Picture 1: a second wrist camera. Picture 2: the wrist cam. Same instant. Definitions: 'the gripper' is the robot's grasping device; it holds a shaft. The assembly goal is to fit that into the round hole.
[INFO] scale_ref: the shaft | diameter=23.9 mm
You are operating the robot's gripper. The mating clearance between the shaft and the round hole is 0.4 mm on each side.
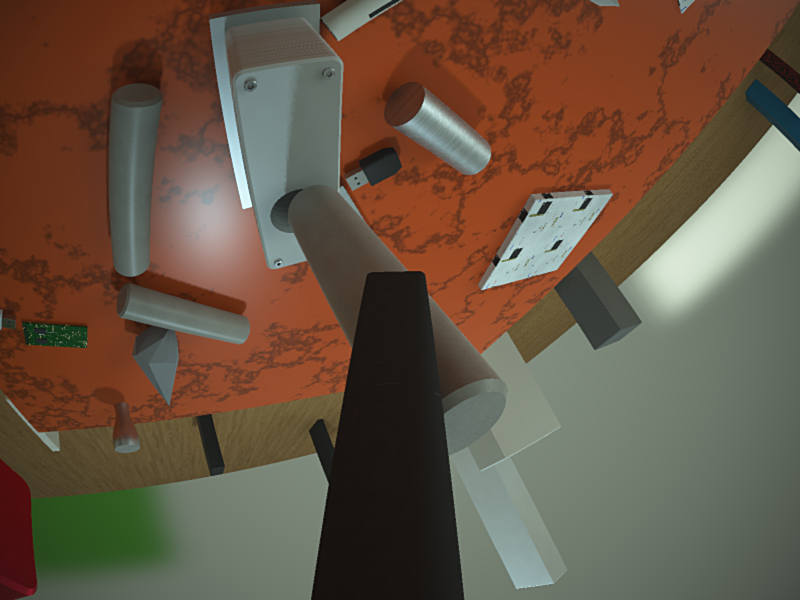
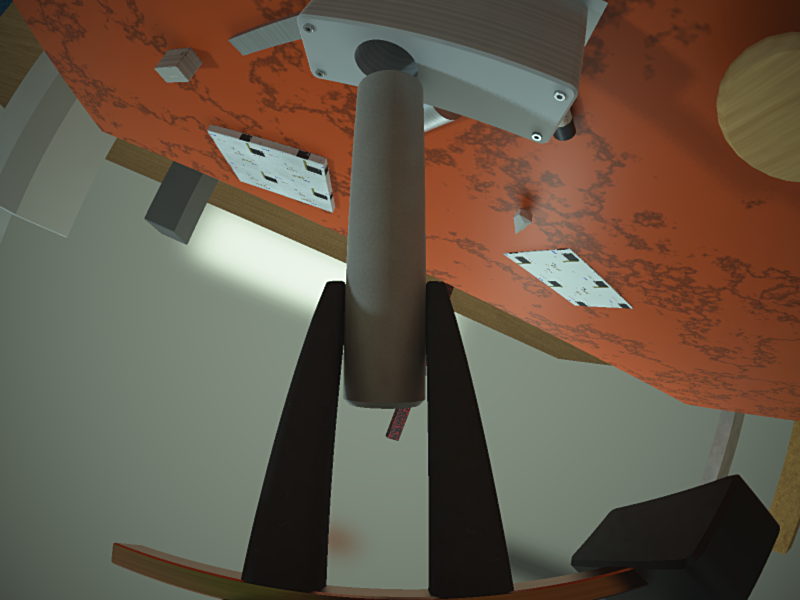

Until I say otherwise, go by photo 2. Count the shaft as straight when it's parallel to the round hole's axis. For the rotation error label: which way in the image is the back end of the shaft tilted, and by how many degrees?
Right, 19°

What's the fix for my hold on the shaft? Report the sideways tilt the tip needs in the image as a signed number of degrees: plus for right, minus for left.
19°

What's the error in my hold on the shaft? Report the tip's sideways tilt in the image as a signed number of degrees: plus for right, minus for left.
-19°

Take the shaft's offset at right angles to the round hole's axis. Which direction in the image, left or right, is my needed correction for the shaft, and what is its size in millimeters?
Left, 6 mm

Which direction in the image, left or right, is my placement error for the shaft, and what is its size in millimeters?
Right, 6 mm

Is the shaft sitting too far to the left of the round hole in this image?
No

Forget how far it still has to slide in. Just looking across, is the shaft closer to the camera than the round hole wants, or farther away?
farther away

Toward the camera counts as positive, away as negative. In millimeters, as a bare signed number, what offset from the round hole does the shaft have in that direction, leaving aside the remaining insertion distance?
-4
